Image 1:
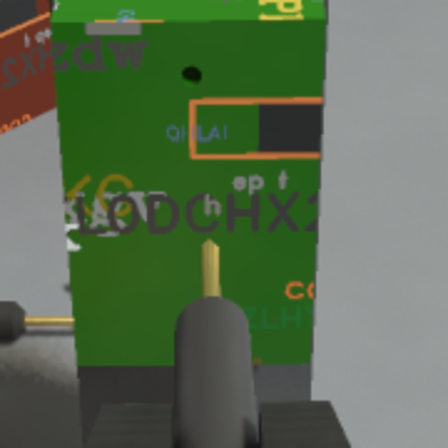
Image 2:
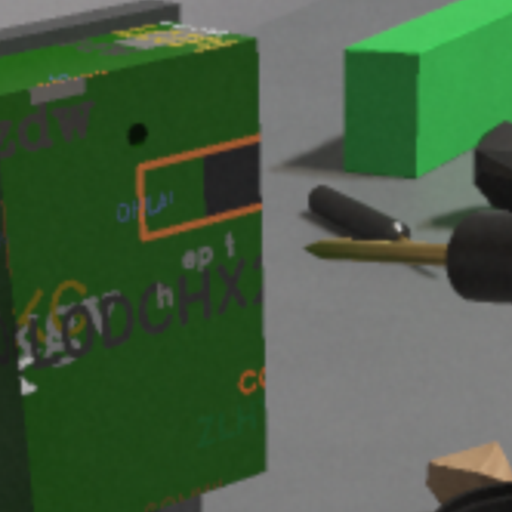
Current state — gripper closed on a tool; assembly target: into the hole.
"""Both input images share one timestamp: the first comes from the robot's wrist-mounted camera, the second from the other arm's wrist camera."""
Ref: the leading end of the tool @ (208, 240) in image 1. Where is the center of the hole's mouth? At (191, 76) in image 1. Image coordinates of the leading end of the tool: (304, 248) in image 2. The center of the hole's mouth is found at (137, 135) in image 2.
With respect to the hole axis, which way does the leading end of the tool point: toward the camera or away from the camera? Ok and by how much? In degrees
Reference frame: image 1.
Away, 10.4 degrees

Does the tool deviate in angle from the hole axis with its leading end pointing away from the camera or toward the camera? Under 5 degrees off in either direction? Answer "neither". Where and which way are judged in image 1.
Away

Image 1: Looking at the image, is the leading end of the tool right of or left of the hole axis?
Right

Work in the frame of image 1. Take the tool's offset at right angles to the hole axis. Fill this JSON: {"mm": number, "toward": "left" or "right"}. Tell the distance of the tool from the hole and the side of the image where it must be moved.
{"mm": 2.2, "toward": "left"}

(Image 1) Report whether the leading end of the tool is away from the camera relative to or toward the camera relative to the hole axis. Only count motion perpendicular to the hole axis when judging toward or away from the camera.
Away

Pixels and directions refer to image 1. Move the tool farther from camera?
No
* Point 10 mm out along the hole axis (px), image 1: (191, 111)
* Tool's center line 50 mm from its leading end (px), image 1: (215, 431)
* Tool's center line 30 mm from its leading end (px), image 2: (504, 258)
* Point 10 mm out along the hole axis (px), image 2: (185, 148)
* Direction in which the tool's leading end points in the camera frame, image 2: [-0.47, -0.22, 0.85]
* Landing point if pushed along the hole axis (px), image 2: (155, 198)
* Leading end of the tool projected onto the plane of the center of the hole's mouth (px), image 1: (207, 128)
